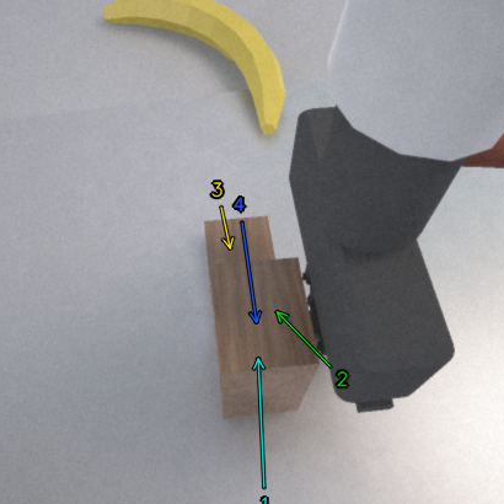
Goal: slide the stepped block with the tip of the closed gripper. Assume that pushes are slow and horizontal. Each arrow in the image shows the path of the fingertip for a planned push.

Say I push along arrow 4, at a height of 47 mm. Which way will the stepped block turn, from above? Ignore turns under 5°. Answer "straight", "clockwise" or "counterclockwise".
straight
